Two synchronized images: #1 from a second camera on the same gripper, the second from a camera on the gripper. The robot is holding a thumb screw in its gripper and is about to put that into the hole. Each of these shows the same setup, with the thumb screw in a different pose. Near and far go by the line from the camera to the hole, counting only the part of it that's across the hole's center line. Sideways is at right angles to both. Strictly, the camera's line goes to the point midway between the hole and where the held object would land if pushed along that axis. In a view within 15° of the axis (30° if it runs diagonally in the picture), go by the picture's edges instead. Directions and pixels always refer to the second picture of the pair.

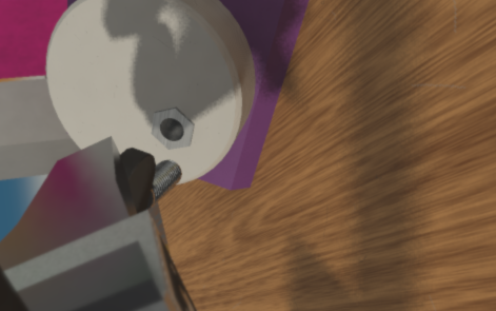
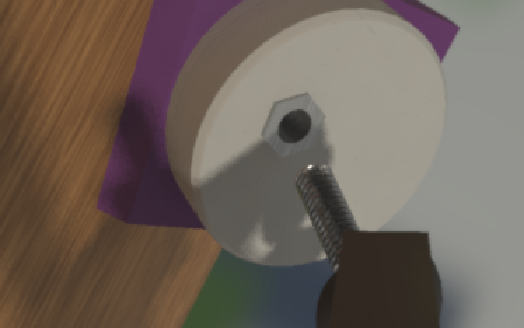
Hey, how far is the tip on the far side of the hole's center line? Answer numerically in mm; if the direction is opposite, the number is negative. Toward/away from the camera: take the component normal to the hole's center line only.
-8.4
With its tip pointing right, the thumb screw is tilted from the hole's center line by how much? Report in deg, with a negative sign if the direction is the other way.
13
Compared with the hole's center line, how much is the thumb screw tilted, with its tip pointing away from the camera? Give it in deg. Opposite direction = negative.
-9

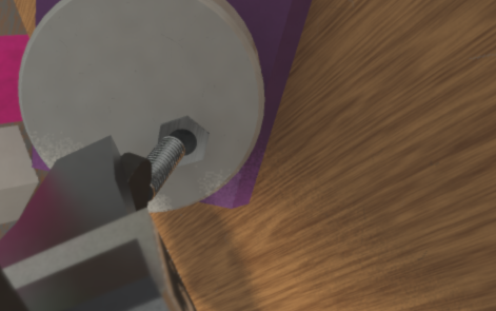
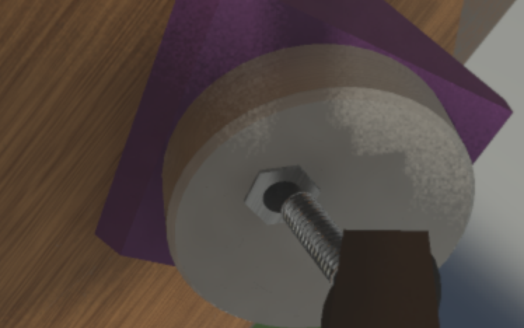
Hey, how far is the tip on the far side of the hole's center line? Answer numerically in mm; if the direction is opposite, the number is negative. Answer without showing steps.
0.9
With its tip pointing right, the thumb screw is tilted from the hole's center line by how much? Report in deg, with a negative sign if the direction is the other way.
-16
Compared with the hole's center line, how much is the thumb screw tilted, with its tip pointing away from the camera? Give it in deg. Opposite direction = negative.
-2

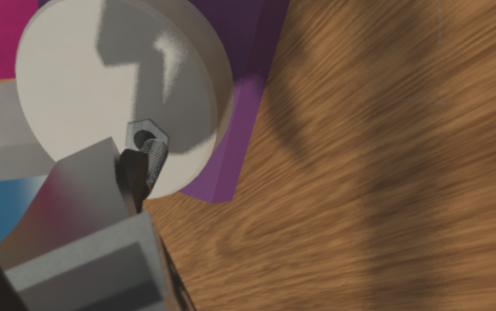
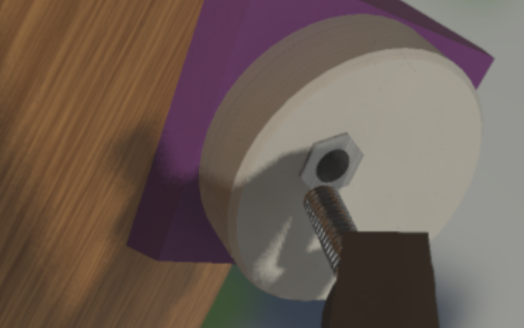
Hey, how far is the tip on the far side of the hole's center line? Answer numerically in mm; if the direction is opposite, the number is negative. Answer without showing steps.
-4.1
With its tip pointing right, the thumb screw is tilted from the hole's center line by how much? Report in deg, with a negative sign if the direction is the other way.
10
